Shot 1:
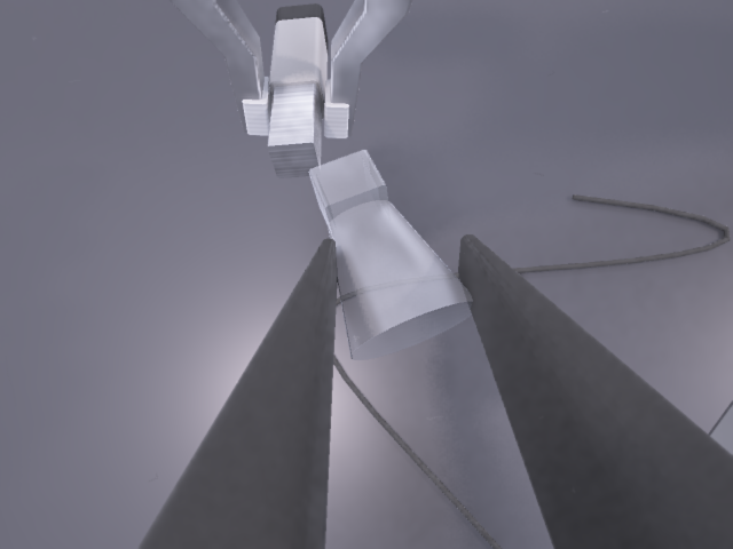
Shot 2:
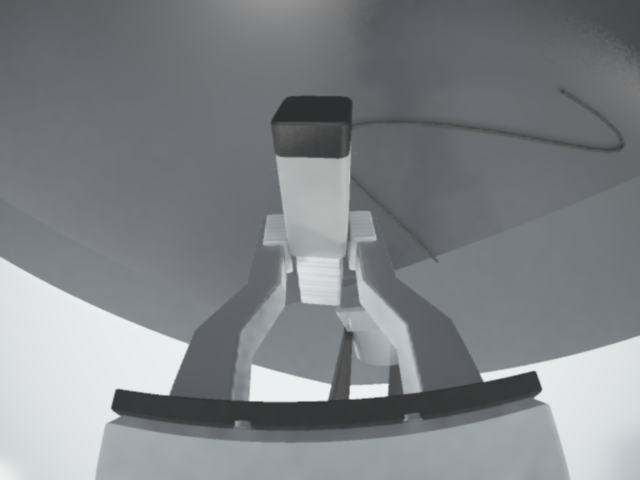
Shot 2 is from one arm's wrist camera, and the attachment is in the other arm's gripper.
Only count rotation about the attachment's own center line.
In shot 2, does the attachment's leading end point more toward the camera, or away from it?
Toward

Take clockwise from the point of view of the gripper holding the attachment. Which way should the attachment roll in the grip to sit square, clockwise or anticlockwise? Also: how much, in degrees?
Clockwise, 6.4°

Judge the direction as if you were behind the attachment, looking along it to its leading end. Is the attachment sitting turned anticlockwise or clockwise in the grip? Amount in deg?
Anticlockwise, 6.4°
